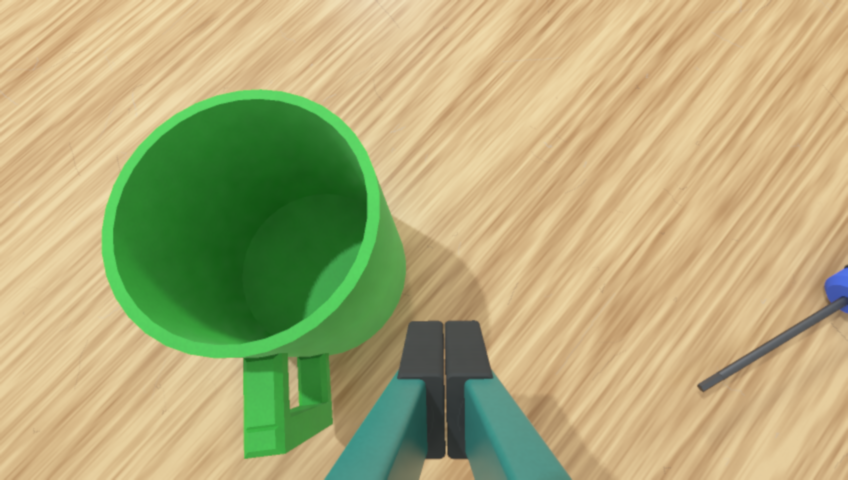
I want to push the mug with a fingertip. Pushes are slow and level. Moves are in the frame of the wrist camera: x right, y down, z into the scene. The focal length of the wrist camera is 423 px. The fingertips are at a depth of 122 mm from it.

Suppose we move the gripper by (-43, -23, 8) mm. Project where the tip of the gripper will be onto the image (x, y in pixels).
(302, 271)

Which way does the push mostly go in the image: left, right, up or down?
left

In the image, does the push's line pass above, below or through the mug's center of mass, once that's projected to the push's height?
Through it

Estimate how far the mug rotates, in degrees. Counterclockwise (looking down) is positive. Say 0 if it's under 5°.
0
